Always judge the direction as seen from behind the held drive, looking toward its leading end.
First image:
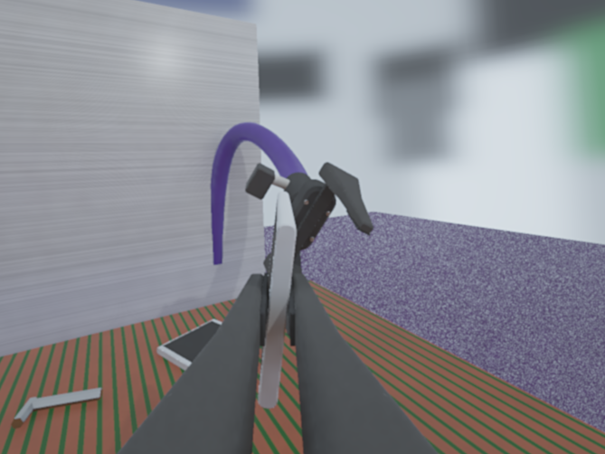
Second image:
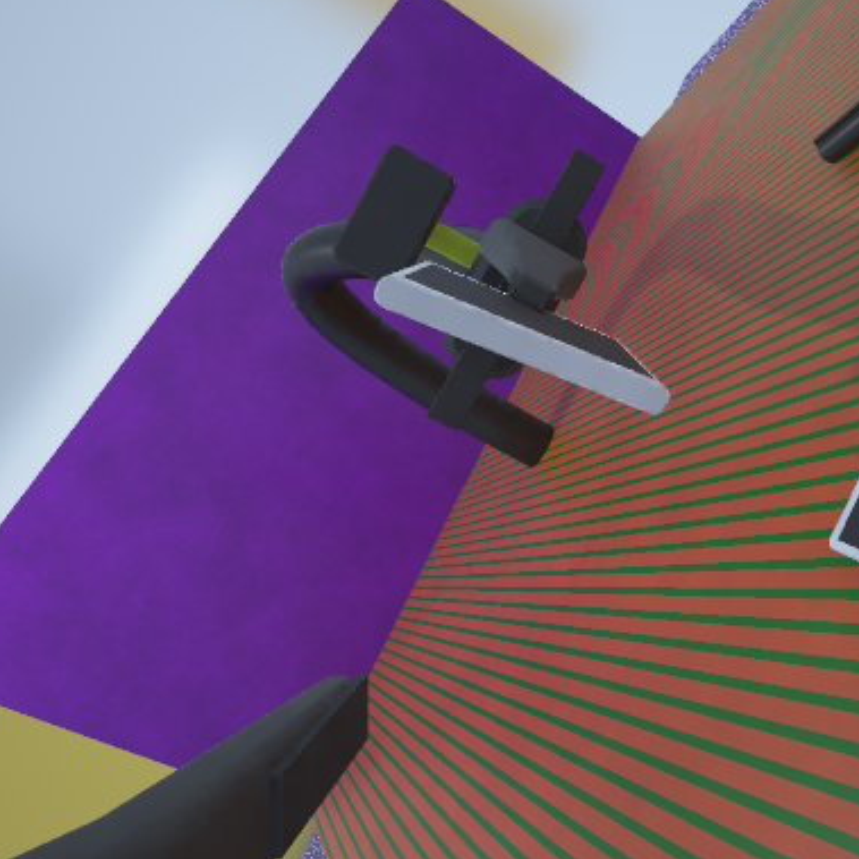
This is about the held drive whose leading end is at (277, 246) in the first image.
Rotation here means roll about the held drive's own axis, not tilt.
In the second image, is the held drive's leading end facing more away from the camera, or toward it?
toward
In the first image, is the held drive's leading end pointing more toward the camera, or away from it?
away
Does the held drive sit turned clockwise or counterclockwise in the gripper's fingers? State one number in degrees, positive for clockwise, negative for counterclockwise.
+6.4
